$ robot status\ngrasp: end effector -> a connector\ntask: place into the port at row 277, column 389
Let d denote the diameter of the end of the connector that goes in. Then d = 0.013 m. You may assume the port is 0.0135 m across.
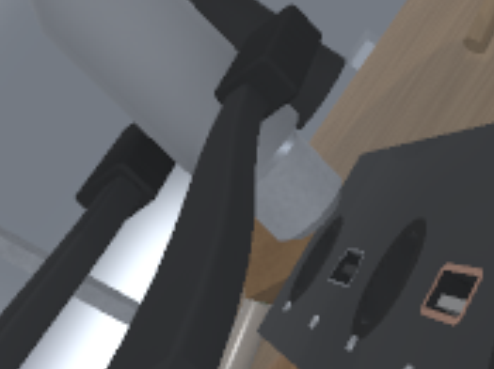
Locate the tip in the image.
(317, 215)
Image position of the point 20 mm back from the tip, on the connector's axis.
(226, 125)
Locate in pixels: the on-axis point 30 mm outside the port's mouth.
(196, 163)
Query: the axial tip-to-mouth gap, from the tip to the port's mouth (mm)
10
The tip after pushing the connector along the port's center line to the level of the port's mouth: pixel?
(370, 246)
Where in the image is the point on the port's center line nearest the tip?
(328, 241)
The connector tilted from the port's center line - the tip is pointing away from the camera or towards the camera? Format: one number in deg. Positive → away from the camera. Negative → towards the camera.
11
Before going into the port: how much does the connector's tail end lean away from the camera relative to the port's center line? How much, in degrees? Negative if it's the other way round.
-11
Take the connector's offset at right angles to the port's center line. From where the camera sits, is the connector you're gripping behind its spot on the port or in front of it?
Behind
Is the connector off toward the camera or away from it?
away
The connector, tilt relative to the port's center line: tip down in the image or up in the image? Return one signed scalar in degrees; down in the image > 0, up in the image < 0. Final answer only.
13
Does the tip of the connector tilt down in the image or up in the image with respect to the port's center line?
down
